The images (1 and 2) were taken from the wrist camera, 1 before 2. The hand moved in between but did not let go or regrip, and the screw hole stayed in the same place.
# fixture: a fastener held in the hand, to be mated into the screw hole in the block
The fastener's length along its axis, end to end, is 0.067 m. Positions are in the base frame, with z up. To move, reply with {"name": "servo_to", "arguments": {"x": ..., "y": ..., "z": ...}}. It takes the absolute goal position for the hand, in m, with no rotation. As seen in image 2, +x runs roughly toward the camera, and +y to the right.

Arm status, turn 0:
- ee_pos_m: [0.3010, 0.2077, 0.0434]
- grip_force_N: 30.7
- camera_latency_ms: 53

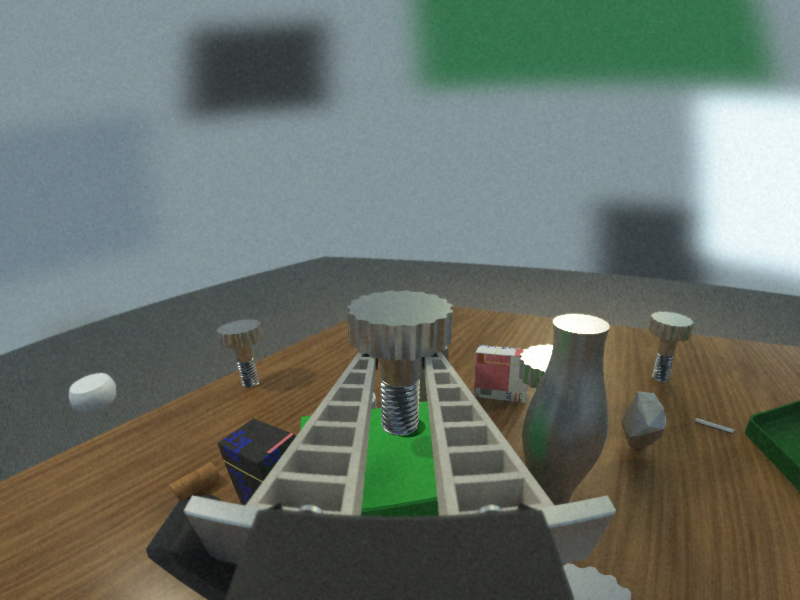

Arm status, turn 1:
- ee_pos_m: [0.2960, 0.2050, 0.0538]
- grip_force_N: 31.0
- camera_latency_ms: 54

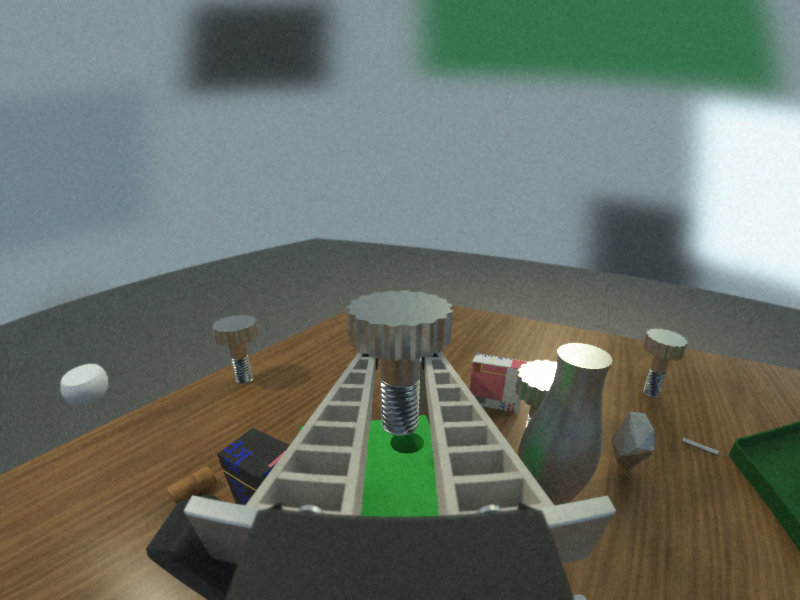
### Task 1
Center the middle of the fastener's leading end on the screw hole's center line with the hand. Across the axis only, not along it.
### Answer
{"name": "servo_to", "arguments": {"x": 0.2821, "y": 0.2097, "z": 0.0538}}
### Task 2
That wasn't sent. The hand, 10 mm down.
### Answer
{"name": "servo_to", "arguments": {"x": 0.2960, "y": 0.2050, "z": 0.0438}}
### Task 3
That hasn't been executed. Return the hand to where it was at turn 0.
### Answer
{"name": "servo_to", "arguments": {"x": 0.3010, "y": 0.2077, "z": 0.0434}}
